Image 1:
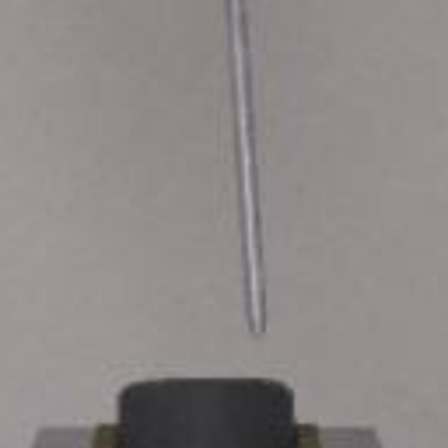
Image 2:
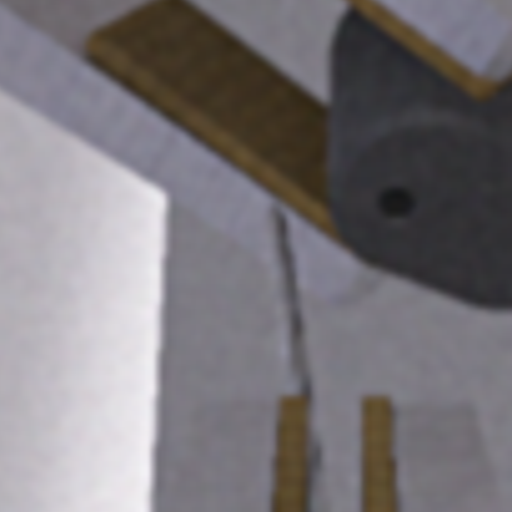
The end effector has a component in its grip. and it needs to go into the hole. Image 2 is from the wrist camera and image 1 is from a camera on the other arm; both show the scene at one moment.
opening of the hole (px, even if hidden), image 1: (220, 383)
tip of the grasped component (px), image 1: (258, 348)
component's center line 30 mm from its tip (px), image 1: (237, 37)
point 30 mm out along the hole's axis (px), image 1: (216, 80)
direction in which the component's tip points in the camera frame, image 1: [0.06, 0.98, -0.19]
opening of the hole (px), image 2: (397, 205)
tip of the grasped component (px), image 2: (273, 203)
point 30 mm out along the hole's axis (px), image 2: (405, 431)
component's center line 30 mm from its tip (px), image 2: (305, 431)
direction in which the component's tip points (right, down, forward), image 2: [-0.11, -0.62, 0.78]
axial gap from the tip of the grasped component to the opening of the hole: 2 mm
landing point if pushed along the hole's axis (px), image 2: (274, 189)
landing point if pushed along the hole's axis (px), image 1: (258, 370)

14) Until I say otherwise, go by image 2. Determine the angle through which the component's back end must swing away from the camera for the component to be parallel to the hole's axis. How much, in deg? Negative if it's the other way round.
0.1

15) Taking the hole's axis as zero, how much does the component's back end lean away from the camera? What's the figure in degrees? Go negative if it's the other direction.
-0.1

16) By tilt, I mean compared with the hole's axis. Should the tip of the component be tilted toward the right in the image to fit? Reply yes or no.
yes

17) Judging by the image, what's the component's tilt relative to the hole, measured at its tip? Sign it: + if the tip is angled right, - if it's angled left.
-5.7°

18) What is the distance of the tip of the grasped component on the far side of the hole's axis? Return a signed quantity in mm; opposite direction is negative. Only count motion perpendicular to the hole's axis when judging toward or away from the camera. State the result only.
-1

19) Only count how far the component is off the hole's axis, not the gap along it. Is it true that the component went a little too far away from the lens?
No

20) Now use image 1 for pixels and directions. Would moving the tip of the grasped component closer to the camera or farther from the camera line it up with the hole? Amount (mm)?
farther, 10 mm

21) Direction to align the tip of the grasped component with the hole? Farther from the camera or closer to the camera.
farther
